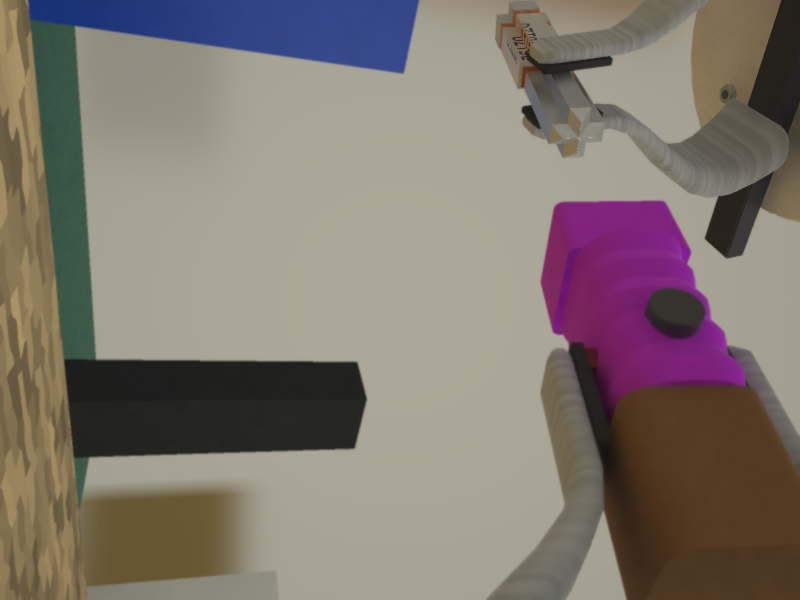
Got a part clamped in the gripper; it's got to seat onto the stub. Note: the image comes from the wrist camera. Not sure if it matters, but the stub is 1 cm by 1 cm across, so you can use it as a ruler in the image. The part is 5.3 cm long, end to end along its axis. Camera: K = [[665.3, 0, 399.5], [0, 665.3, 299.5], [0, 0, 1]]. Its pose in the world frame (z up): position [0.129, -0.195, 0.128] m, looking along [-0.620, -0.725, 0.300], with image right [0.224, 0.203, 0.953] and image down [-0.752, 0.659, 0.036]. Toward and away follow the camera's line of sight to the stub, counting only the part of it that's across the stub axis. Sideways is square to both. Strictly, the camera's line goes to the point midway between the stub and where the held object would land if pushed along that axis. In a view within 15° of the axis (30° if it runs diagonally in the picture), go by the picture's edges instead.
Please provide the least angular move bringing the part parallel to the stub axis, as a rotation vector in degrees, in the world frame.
[1, -1, -3]

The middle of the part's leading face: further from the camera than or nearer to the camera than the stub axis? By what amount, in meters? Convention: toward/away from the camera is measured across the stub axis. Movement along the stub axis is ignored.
further, 0.001 m

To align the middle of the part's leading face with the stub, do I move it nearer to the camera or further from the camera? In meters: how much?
nearer, 0.001 m

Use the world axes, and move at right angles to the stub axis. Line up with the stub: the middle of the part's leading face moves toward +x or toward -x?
+x

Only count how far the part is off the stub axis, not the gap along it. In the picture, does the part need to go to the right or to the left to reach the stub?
It needs to go to the right.

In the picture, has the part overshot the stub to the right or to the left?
It has overshot to the left.
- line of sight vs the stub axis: 31°
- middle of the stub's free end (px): (579, 138)
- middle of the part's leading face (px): (600, 244)
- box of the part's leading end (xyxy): [539, 199, 668, 285]

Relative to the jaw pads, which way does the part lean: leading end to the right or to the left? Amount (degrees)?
0°
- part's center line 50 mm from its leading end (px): (715, 559)

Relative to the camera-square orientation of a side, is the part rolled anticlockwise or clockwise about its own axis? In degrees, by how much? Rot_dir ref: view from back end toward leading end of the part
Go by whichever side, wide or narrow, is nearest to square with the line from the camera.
clockwise, 26°

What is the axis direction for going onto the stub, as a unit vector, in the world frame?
[0.00, -0.99, 0.17]

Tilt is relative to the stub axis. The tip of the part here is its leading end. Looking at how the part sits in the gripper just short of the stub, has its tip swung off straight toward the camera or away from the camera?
Its tip has swung 2° toward the camera.

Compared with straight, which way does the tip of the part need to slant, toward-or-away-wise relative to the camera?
Away from the camera
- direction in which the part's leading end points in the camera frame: [-0.01, -0.68, 0.73]
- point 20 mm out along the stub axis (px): (609, 195)
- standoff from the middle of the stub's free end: 0.029 m
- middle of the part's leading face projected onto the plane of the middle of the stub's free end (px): (559, 156)
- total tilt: 3°
